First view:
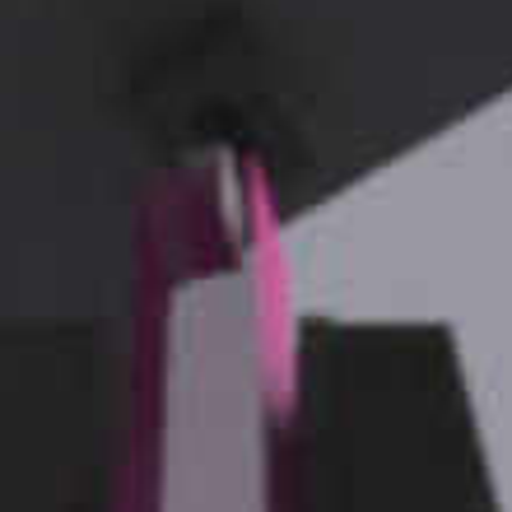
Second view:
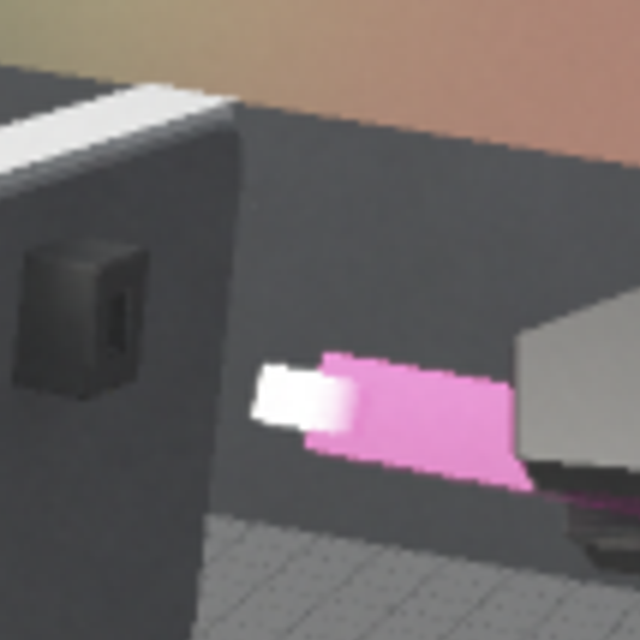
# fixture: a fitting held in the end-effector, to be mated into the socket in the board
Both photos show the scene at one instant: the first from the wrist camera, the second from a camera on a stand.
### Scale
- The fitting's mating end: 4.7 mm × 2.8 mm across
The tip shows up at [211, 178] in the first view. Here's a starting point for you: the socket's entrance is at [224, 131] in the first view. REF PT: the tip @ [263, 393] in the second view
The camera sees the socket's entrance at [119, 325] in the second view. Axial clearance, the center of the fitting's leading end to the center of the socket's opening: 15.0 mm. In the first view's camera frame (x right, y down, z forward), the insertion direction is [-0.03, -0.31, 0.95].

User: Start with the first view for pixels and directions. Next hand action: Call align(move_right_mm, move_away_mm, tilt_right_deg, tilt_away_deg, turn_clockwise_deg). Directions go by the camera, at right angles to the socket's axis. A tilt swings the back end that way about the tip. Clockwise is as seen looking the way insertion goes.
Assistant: align(0.9, 3.1, 0, -2, -18)

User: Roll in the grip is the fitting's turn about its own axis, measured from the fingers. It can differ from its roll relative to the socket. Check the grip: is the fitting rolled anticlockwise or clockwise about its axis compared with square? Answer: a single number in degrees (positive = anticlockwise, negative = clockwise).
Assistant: 15.0
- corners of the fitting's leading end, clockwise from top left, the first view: [182, 152], [223, 143], [240, 203], [200, 213]
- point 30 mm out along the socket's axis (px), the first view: [225, 326]
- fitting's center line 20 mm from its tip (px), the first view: [211, 328]
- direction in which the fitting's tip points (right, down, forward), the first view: [-0.02, -0.34, 0.94]
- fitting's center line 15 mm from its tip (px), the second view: [420, 422]
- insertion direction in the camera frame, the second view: [-0.90, -0.20, 0.39]
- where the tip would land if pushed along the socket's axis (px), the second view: [111, 360]
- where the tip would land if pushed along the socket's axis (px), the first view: [212, 92]

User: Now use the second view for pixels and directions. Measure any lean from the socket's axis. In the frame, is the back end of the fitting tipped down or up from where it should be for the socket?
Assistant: up

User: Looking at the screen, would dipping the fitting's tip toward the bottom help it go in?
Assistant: No
